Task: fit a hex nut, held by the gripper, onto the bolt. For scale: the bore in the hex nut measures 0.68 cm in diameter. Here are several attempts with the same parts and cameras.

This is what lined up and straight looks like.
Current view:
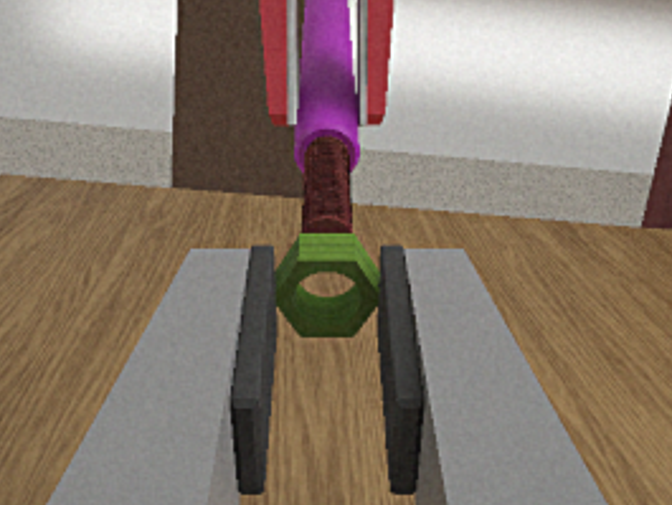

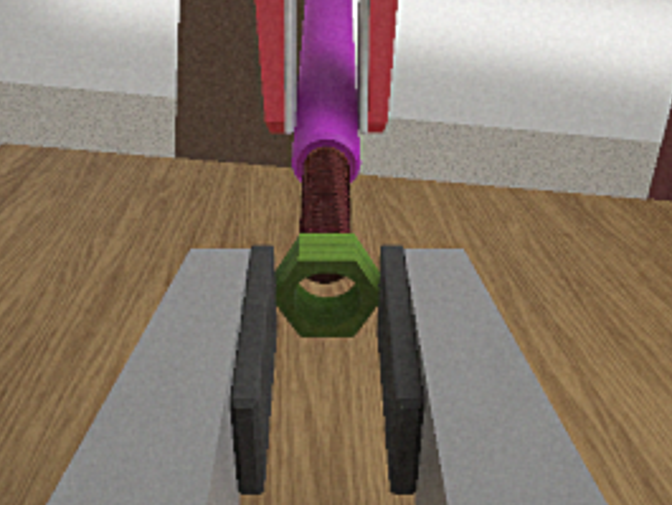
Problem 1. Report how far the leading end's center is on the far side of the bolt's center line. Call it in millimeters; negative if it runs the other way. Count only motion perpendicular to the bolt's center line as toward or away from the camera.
0

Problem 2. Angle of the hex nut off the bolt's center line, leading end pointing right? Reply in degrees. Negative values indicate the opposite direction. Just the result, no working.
0

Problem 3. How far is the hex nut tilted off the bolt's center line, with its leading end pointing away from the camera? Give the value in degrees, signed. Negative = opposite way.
+2
